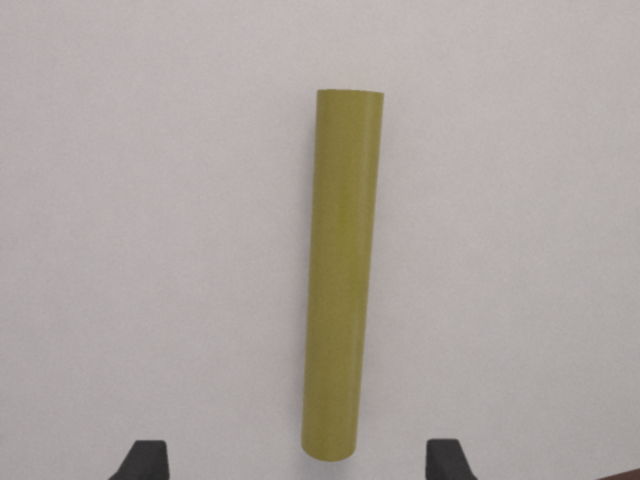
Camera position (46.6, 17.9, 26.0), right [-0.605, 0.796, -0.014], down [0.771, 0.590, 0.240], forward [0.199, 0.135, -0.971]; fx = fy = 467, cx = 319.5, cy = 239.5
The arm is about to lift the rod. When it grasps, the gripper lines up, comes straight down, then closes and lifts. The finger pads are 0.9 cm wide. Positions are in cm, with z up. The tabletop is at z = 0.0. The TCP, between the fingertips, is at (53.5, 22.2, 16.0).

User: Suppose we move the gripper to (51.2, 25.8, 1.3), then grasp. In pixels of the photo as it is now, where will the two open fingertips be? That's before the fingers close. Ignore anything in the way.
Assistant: (330, 281) and (446, 280)

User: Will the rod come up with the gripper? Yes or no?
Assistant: No
